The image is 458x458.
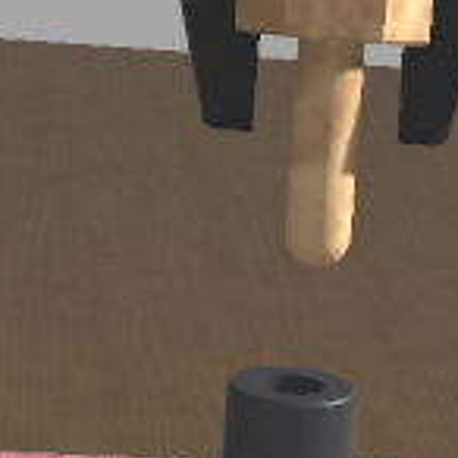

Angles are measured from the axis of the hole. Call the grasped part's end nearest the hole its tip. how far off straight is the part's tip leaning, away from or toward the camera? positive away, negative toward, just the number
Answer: -8°

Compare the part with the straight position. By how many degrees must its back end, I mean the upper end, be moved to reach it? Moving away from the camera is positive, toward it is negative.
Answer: -8°

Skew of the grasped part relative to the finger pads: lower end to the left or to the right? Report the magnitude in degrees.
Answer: 0°

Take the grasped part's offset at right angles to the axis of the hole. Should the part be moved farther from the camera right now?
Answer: No

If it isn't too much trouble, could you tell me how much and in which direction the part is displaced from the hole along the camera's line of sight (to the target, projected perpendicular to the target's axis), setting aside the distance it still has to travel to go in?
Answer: 4.8 mm away from the camera

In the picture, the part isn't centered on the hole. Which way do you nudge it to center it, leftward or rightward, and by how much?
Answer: Leftward, 1.6 mm

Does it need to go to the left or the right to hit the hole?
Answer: left

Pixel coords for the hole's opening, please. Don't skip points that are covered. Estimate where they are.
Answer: (291, 384)

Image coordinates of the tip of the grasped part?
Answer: (315, 266)

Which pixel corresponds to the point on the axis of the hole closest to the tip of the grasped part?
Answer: (300, 275)

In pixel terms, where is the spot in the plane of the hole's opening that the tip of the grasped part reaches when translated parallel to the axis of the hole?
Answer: (306, 373)

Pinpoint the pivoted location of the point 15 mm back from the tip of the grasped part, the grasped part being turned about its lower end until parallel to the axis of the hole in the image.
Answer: (326, 137)
